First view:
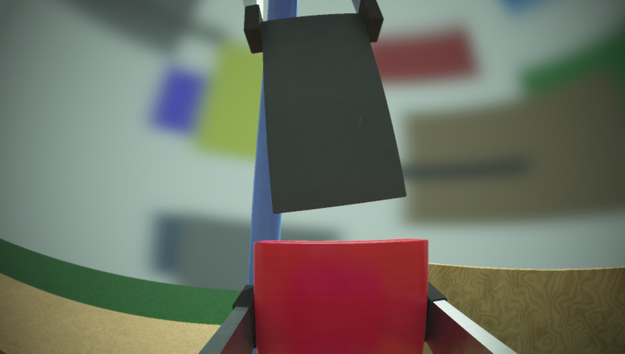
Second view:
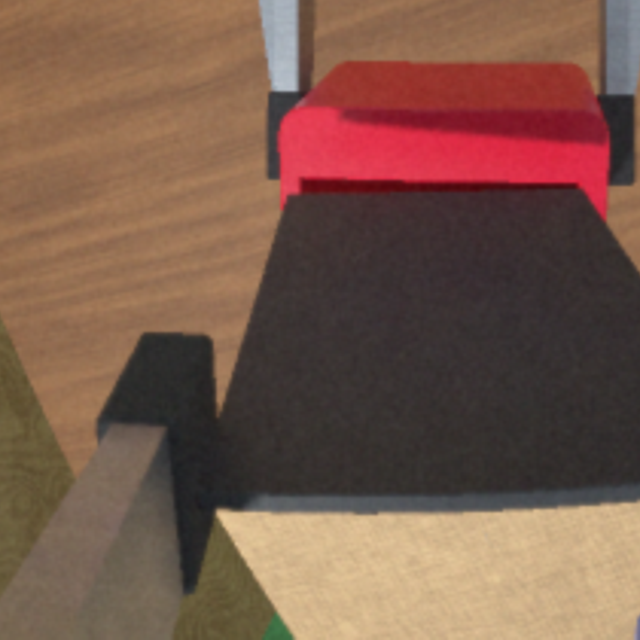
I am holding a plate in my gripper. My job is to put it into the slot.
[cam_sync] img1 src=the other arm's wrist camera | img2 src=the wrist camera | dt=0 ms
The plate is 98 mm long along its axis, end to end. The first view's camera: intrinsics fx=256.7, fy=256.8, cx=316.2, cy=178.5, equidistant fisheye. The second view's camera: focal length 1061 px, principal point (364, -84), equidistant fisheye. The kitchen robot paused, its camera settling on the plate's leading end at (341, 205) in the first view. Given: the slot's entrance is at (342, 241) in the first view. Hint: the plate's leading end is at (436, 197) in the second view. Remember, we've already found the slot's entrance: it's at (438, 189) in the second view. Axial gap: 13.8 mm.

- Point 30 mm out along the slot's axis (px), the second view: (425, 241)
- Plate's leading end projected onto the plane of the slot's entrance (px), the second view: (441, 176)
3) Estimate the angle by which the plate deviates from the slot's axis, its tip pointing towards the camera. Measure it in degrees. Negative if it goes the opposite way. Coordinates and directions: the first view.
-0.9
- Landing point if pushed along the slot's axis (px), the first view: (341, 242)
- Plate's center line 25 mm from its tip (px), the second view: (444, 244)
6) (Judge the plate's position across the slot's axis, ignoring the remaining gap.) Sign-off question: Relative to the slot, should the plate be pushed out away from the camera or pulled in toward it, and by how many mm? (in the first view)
Out away from the camera, 2.7 mm
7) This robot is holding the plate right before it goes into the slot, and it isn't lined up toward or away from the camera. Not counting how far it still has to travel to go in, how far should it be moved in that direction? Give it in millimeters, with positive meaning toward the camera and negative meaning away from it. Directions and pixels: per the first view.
-2.7 mm
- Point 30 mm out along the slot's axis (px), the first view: (341, 166)
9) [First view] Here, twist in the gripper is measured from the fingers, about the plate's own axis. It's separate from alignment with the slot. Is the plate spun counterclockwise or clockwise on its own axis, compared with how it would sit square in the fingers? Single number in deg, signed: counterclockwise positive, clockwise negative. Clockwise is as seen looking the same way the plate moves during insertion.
0.0
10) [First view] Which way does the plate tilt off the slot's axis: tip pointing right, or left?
Right
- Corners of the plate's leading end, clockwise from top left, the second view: (288, 192), (582, 187), (582, 199), (288, 204)
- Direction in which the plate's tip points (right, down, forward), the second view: [0.02, -0.03, 1.00]
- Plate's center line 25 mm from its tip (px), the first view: (332, 143)
